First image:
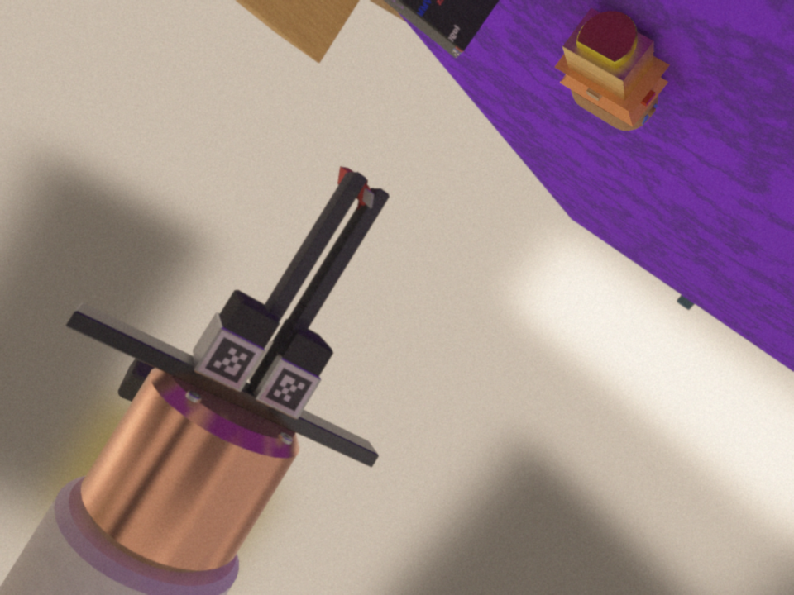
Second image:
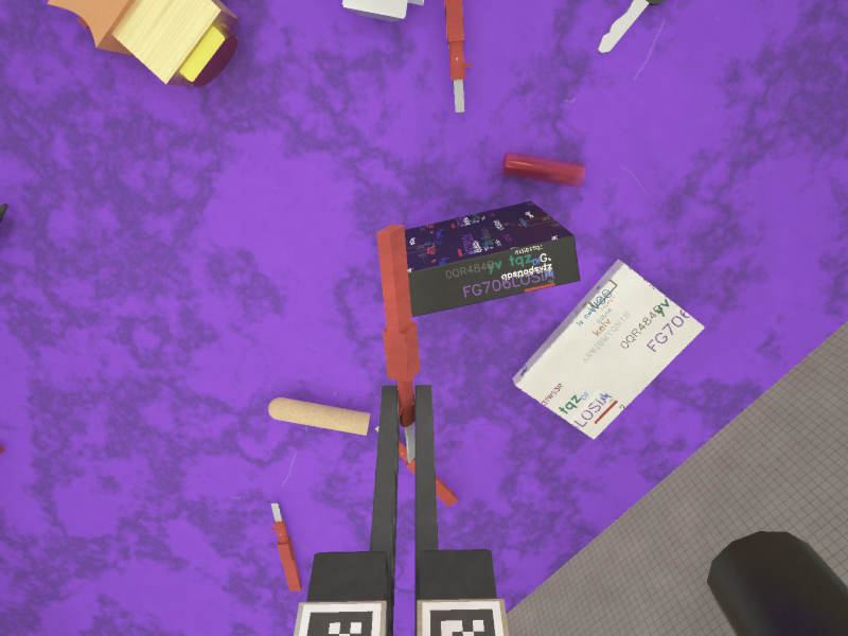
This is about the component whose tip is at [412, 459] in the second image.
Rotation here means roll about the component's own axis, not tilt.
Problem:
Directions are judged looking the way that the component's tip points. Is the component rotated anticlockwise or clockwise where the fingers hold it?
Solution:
clockwise
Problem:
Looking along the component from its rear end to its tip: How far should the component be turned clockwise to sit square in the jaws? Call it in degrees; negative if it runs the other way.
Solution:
-26
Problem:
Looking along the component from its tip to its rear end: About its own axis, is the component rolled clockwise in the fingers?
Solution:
no
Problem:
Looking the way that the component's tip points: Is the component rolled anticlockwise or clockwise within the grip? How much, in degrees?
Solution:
26° clockwise
